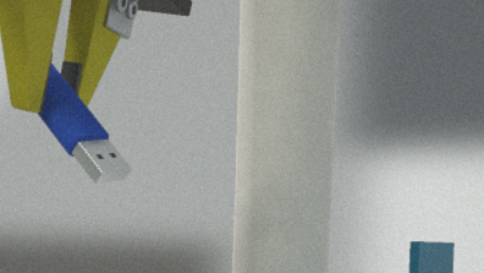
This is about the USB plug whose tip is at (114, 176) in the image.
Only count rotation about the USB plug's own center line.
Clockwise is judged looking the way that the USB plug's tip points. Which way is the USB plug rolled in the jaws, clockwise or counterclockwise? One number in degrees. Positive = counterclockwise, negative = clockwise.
-17
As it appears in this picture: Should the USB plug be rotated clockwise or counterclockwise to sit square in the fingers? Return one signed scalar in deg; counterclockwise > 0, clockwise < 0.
-17
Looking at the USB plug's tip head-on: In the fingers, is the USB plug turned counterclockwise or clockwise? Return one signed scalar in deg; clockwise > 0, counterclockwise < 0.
-17
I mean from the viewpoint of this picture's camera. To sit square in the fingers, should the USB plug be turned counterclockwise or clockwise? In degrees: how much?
17° clockwise
